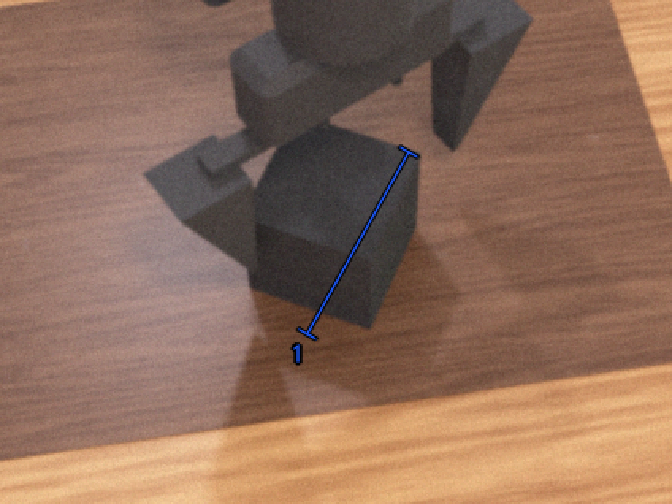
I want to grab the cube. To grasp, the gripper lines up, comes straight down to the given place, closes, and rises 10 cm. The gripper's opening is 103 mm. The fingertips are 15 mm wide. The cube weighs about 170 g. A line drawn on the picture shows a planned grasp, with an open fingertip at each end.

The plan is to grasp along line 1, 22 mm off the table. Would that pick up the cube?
Yes.
